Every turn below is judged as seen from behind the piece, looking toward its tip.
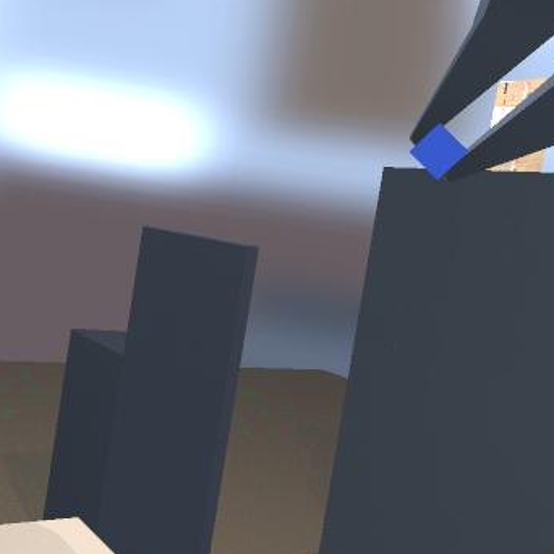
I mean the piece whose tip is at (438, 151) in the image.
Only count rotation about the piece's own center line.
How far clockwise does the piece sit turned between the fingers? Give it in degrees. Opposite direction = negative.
4
